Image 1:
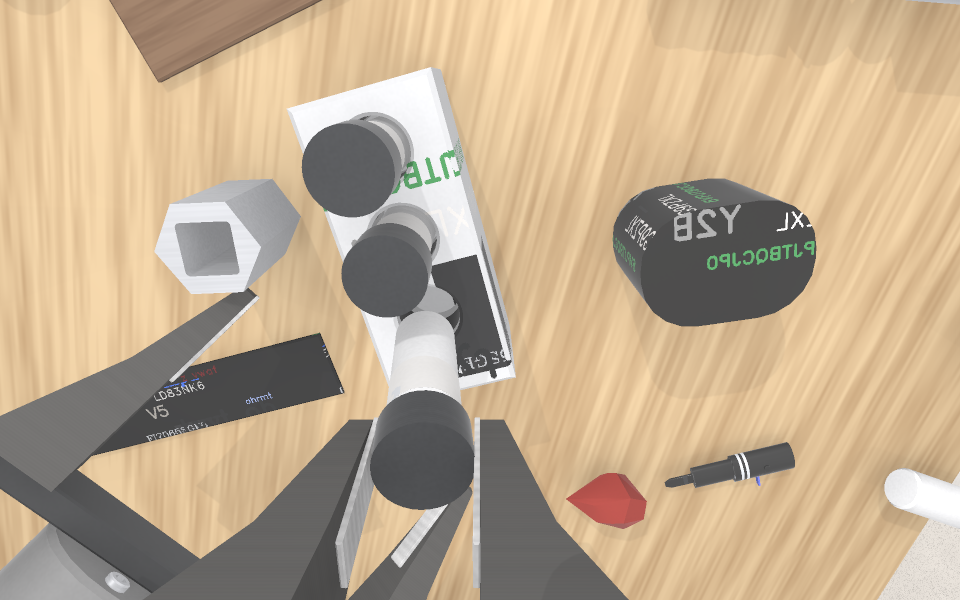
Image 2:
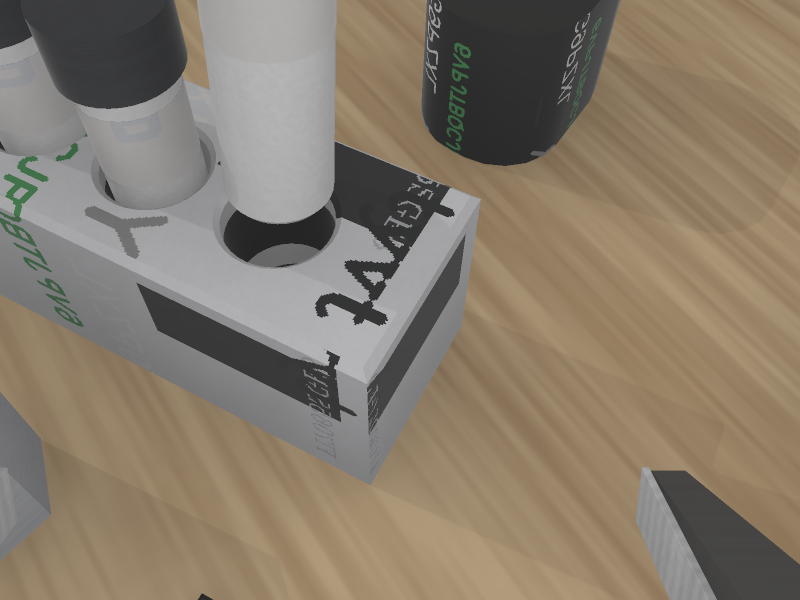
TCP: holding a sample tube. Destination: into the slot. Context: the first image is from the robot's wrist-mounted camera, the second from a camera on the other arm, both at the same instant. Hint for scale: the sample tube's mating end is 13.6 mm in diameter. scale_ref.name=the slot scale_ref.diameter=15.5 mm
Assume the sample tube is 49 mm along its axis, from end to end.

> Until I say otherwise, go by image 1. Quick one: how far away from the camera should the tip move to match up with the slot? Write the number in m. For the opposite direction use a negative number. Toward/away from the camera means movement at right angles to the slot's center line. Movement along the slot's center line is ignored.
-0.0017
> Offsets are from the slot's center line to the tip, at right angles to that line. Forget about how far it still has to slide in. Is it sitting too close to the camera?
No
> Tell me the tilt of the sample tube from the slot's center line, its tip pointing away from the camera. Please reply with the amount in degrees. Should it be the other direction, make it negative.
1
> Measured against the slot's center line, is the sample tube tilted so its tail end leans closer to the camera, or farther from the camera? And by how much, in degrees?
1° closer
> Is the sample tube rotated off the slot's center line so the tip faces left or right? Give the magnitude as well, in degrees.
5° left
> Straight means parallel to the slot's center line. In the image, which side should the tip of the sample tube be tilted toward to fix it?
Right
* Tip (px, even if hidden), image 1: (425, 336)
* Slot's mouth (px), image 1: (428, 317)
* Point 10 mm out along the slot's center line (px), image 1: (424, 334)
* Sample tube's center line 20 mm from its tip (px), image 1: (424, 377)
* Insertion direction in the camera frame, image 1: [0.00, -0.36, 0.93]
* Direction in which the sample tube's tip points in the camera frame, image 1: [-0.08, -0.36, 0.93]
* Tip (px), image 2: (279, 187)
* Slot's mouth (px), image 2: (277, 216)
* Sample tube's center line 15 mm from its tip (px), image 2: (273, 91)
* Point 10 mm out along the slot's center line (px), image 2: (268, 164)
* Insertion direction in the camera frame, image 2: [-0.02, 0.55, 0.84]
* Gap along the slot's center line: 0.0072 m
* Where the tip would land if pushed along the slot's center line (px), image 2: (285, 224)
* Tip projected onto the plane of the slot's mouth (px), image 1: (427, 323)
